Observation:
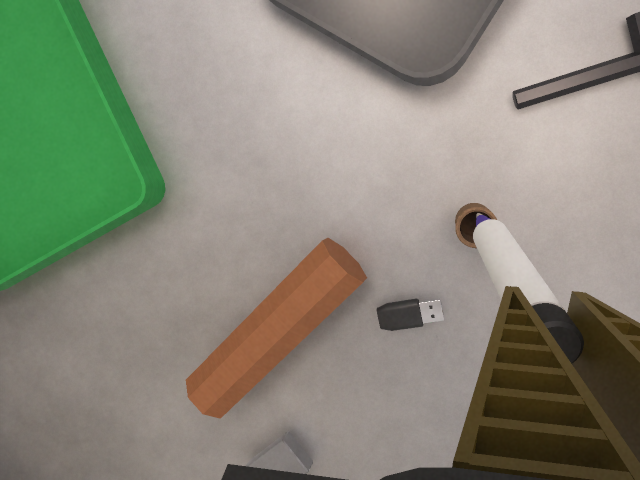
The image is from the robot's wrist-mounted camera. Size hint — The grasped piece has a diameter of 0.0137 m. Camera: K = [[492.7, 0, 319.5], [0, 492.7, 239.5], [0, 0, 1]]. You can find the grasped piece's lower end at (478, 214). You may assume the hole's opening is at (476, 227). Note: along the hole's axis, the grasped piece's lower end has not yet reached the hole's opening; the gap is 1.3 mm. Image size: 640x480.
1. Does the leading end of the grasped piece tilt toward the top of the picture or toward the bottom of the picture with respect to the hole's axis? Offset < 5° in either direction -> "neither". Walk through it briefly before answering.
Leading end at (478, 214)
50 mm back along its center line: (500, 252)
If it were straight, that would be at (484, 224)
The difference has a component of 28.1 px toward the bottom of the picture
At about 2.7 px/mm, that's 28.1 / 2.7 = 10.4 mm
Its rear end leans asin(10.4 / 50) = 12° that way, so its leading end points toward the top of the picture
So: Up

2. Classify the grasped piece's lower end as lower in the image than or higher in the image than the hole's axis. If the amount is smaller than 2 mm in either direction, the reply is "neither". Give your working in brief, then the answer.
Leading end at (478, 214), hole at (476, 227)
Gap along the axis ≈ 1.3 mm
Pushed straight in, it lands at (478, 214)
Its miss has a component of 13.6 px toward the top of the picture
Scale that way ≈ 2.13 px/mm
Offset = 13.6 / 2.13 = 6.4 mm
So: Higher

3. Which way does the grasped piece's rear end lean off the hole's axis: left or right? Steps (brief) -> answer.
Leading end at (478, 214)
50 mm back along its center line: (500, 252)
If it were straight, that would be at (484, 224)
The difference has a component of 17.3 px right
At about 2.87 px/mm, that's 17.3 / 2.87 = 6.0 mm
Its rear end leans asin(6.0 / 50) = 7° that way, so its leading end points left
So: Right
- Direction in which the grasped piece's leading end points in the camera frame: [0.14, -0.33, 0.93]
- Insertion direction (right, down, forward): [0.26, -0.12, 0.96]
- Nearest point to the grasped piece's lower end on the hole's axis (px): (476, 228)
